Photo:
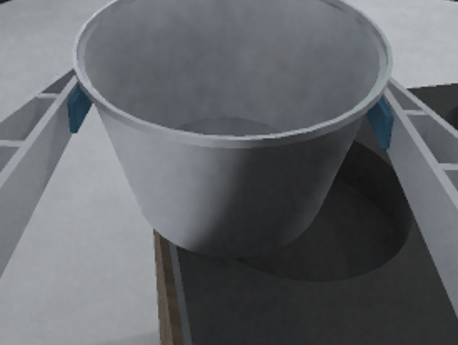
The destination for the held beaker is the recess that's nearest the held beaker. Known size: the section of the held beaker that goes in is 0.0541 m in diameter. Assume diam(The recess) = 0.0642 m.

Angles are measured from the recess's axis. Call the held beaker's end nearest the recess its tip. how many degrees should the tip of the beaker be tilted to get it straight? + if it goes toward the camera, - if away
+4°
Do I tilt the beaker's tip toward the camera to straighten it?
Yes.
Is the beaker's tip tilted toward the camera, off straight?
No.
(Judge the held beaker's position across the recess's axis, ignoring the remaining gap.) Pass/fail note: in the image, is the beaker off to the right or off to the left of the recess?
Off to the left
